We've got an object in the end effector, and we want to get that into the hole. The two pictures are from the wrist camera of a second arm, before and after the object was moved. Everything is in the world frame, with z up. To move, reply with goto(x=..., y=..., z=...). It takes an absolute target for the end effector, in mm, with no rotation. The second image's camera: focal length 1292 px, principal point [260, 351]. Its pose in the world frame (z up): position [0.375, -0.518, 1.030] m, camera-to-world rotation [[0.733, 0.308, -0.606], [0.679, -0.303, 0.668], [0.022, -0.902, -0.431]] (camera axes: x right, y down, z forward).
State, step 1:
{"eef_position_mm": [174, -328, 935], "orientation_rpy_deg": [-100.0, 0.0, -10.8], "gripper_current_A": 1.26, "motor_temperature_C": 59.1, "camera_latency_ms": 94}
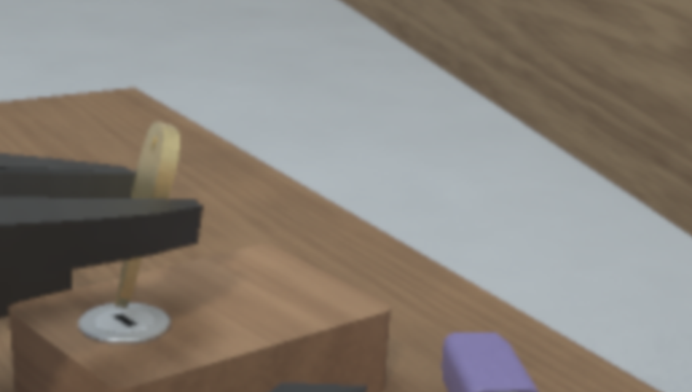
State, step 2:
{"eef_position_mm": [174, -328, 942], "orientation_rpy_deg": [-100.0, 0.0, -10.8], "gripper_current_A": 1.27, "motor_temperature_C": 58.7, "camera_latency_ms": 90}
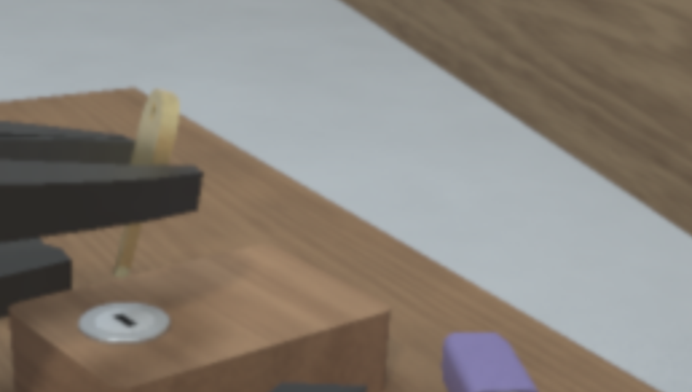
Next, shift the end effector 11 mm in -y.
goto(x=174, y=-339, z=942)
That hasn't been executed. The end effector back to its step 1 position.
goto(x=174, y=-328, z=935)
